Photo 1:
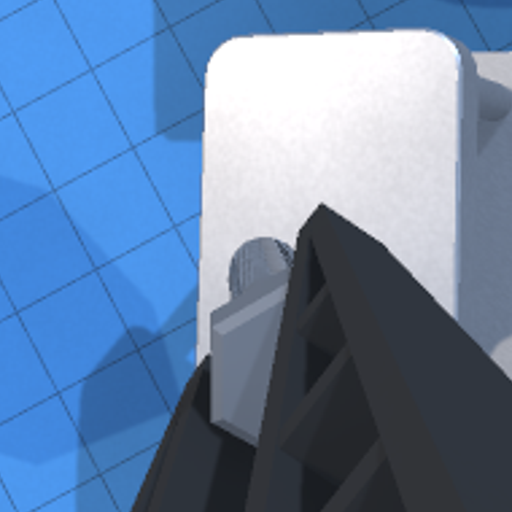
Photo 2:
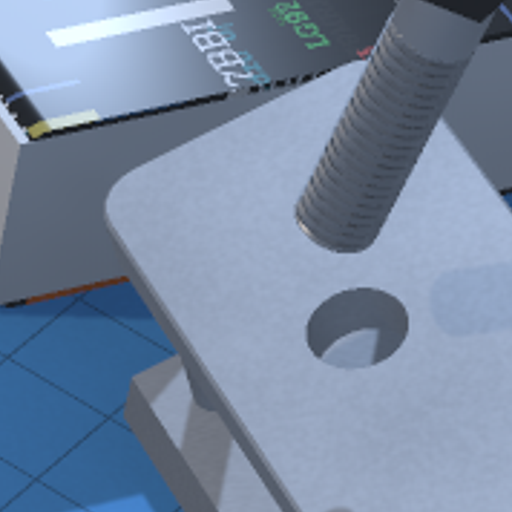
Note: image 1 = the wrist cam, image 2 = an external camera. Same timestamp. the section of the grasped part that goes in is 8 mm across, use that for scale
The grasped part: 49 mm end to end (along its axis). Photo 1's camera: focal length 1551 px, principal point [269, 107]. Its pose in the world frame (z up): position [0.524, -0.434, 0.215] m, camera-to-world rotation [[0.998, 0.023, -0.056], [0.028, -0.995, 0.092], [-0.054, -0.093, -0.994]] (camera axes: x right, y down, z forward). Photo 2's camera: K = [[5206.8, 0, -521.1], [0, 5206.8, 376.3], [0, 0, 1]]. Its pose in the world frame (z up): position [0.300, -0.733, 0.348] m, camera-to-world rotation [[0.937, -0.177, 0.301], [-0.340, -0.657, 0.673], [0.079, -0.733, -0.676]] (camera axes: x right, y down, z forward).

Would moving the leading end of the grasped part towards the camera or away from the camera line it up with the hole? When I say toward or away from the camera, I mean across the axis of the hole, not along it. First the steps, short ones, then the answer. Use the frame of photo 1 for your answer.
Photo 1: tip at [264, 272], hole at [304, 290]
Photo 2: tip at [334, 223], hole at [357, 328]
Let g be the gap along the axis, d the offset away from photo 1's camera, and s the offset downward in photo 1
s ≈ -1.9 mm
In photo 1 it looks 4.1 mm out along the axis: 0.41 g + 0.91 d + 0.01 s = 4.1
In photo 2 it looks 9.6 mm out along the axis: 0.64 g - 0.24 d - 0.73 s = 9.6
Solving: g = 12.4 mm, d = -1.1 mm
Final answer: Away

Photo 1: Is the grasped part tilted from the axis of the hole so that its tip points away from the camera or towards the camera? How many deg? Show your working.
Tip at [264, 272]
20 mm back along its center line: [274, 306]
If it were straight, that would be at [172, 273]
The difference has a component of 89.1 px towards the camera
At about 9.48 px/mm, that's 89.1 / 9.48 = 9.4 mm
Its back end leans asin(9.4 / 20) = 28° that way, so its tip points away from the camera
Final answer: Away, 28°
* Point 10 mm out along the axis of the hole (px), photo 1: [266, 291]
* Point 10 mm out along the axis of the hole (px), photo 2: [339, 259]
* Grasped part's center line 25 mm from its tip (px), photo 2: [435, 28]
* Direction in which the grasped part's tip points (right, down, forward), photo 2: [-0.23, 0.65, 0.73]
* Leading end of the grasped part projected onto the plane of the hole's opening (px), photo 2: [357, 309]
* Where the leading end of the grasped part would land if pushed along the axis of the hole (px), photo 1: [312, 272]

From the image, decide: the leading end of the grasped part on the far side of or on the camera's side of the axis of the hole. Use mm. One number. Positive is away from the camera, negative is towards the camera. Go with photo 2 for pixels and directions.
2.2

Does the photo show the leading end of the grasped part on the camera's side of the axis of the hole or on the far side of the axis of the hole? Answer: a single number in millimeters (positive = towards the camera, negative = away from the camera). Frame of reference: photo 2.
-2.2

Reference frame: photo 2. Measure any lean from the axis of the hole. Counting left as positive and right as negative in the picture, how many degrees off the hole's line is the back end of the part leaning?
-30°

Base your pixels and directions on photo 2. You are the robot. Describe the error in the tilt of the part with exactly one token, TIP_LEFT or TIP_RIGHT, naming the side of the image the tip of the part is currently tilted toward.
TIP_LEFT
